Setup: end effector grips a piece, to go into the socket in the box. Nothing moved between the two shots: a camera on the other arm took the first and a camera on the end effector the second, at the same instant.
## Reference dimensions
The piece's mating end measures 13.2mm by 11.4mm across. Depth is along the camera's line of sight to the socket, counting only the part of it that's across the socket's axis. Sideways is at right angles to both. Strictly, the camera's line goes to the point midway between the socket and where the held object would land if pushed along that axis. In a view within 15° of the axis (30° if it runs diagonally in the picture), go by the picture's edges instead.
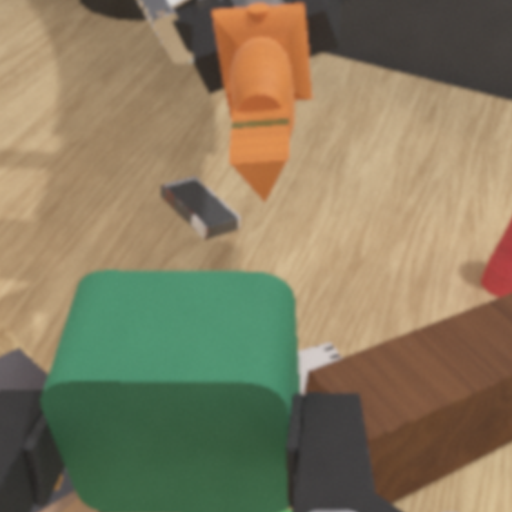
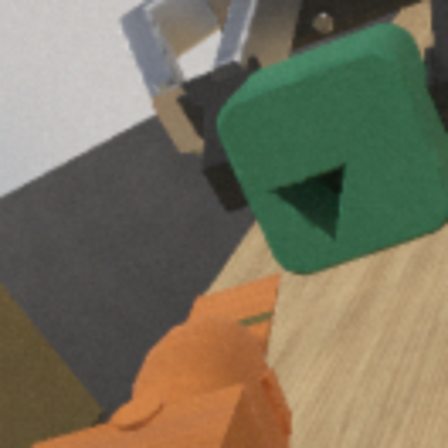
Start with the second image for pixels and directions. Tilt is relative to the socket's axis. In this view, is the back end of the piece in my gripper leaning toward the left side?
No
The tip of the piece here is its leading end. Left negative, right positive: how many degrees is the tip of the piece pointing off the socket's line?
-5°
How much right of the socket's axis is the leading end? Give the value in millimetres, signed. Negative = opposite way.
-1.6
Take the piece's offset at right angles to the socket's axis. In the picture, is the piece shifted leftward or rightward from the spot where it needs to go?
It's shifted leftward.
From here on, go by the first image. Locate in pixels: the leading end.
[261, 175]
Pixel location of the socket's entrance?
[229, 358]
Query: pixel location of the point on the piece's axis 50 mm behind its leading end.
[264, 70]
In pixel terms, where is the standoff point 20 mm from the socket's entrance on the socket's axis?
[240, 282]
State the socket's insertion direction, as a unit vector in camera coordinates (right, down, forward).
[0.00, 0.73, -0.68]
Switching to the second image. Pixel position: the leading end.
[249, 306]
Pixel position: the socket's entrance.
[317, 200]
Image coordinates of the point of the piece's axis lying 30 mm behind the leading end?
[221, 400]
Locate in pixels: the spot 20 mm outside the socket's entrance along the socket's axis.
[298, 235]
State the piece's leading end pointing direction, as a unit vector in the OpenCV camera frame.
[-0.01, -0.49, 0.87]
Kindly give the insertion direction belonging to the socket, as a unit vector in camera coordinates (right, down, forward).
[0.07, -0.46, 0.88]
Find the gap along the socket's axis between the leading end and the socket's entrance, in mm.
53.5 mm
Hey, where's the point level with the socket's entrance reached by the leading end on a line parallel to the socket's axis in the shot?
[308, 198]
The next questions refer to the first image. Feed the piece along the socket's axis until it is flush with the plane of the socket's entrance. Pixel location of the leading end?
[237, 355]
